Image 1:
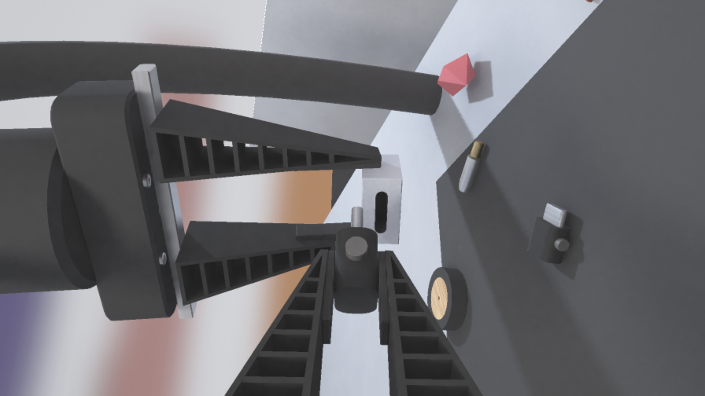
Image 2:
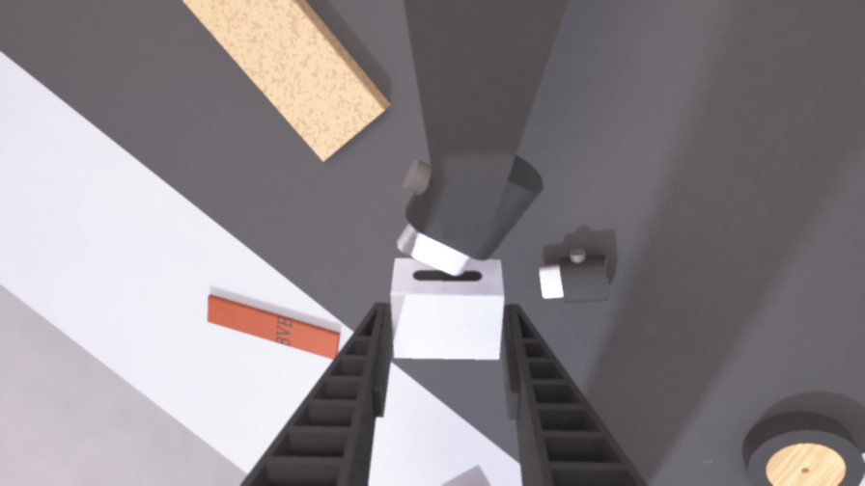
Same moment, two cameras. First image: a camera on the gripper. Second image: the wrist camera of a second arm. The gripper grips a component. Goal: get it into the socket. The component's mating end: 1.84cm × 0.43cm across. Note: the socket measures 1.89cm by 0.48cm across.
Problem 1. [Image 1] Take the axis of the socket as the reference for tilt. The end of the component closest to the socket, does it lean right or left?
It leans right.

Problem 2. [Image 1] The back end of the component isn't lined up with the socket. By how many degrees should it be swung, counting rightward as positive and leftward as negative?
+2°

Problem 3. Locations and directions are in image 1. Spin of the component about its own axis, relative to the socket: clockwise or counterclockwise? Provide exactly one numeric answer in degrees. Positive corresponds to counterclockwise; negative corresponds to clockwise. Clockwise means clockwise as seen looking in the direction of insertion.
0

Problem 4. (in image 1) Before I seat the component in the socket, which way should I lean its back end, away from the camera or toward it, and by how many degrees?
Toward the camera, by 29 degrees.

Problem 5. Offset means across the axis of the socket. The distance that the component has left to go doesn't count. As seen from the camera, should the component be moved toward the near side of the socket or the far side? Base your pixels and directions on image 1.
far

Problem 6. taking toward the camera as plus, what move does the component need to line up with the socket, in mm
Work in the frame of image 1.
-5 mm

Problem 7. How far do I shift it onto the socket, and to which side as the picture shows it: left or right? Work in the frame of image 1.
9 mm to the right

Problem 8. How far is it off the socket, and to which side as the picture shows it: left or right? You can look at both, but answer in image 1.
9 mm to the left
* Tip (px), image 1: (357, 219)
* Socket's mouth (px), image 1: (381, 212)
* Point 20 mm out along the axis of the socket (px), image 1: (383, 240)
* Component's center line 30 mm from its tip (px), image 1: (355, 296)
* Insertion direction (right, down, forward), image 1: [0.01, -0.46, 0.89]
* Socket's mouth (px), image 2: (447, 275)
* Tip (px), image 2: (429, 258)
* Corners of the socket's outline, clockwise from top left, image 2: (413, 269), (481, 270), (482, 281), (412, 280)
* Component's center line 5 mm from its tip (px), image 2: (439, 244)
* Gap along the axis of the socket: 13 mm
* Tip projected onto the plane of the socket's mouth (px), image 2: (429, 298)
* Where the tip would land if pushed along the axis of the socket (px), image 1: (357, 202)

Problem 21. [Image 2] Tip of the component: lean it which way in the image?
Right

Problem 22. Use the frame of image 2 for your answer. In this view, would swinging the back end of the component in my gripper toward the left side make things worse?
No

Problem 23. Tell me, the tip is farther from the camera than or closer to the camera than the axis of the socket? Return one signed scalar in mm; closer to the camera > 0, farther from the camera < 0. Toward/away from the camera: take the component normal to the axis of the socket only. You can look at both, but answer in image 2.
9

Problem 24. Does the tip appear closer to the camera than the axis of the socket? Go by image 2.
Yes
